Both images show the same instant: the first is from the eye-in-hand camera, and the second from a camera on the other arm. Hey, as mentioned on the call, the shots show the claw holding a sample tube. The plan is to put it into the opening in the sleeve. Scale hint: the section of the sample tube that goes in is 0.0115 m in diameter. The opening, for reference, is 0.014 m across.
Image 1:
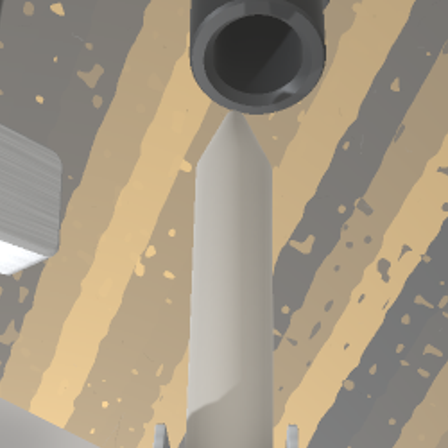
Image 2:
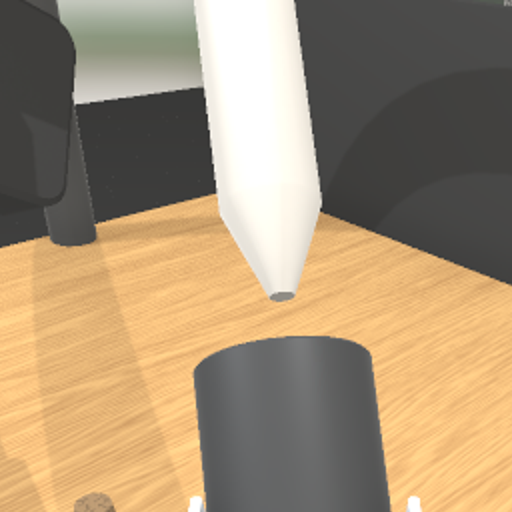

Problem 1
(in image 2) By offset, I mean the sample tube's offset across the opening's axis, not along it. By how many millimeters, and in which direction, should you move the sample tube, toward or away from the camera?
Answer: 5.6 mm away from the camera
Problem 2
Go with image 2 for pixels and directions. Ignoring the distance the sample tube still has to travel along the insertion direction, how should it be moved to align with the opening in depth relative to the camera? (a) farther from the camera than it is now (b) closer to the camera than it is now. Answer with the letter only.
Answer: a
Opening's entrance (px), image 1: (257, 63)
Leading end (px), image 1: (235, 117)
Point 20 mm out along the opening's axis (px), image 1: (259, 172)
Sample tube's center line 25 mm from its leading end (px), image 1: (232, 257)
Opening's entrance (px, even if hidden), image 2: (282, 364)
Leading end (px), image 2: (282, 296)
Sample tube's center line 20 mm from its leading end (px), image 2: (260, 127)
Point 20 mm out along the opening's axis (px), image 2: (264, 204)
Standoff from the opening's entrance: 6.0 mm
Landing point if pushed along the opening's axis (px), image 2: (288, 349)
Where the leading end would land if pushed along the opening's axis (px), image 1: (235, 87)
